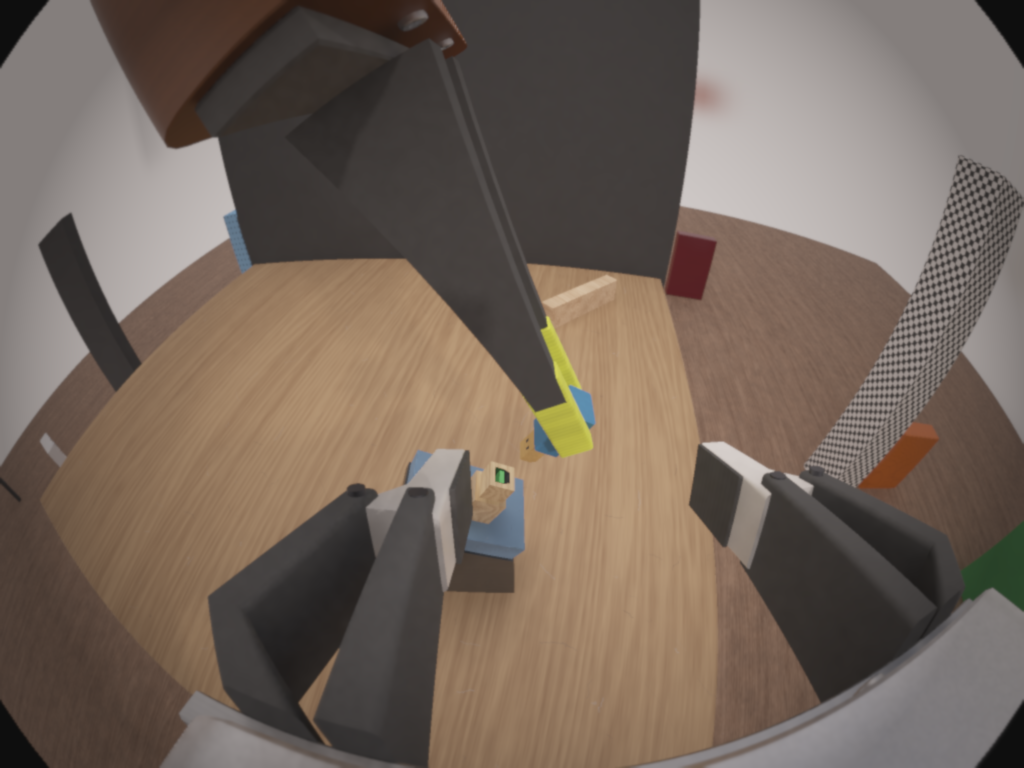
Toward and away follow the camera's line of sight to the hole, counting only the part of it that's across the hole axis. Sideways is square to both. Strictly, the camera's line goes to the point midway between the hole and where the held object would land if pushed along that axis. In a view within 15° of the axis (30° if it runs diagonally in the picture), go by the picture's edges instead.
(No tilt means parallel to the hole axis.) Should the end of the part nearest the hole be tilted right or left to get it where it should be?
right

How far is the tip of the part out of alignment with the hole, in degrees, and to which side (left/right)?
5 degrees, left

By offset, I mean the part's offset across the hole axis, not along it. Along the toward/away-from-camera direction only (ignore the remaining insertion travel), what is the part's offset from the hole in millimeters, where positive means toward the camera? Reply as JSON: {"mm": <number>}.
{"mm": 6.9}

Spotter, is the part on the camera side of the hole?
Yes

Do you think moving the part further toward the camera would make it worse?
Yes
